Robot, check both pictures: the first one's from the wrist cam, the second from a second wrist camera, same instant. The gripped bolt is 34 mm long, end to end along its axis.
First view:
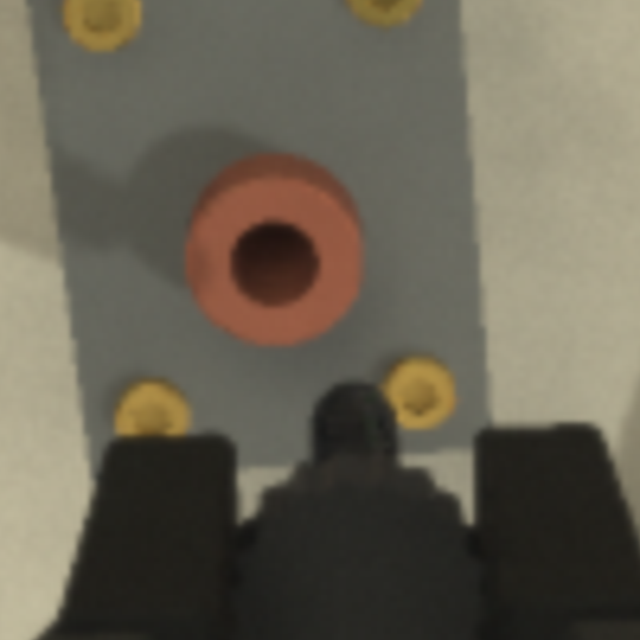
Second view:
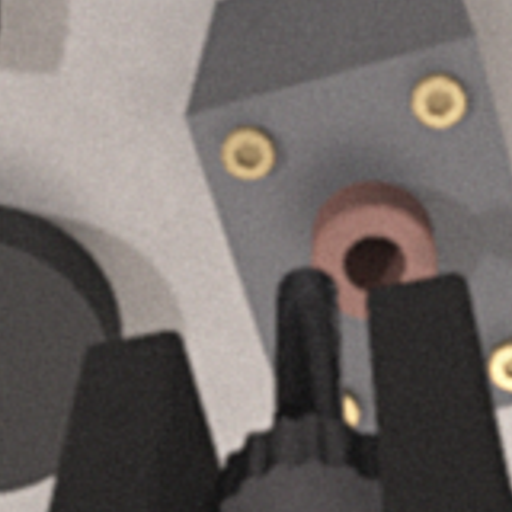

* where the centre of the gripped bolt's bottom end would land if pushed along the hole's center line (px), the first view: (351, 340)
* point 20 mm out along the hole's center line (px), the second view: (381, 359)
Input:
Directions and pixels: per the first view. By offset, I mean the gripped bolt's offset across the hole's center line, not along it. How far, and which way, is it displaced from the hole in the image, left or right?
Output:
5.8 mm right
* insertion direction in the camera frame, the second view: [0.02, -0.29, 0.96]
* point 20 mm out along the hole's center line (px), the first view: (268, 359)
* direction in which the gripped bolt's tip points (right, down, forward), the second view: [0.00, -0.36, 0.93]
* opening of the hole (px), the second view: (374, 264)
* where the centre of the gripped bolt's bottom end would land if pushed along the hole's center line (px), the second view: (309, 222)
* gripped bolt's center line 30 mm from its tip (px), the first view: (357, 576)
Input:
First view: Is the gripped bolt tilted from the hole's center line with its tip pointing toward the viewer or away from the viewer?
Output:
away
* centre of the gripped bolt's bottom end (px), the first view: (353, 420)
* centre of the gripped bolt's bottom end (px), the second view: (307, 292)
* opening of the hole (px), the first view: (274, 264)
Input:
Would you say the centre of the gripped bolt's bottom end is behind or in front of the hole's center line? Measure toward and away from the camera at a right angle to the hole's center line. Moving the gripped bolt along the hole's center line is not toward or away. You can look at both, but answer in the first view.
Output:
behind
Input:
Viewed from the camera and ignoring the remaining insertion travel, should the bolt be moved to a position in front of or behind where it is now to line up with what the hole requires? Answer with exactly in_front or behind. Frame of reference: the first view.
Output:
in_front
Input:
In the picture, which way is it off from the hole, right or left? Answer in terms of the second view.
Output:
left
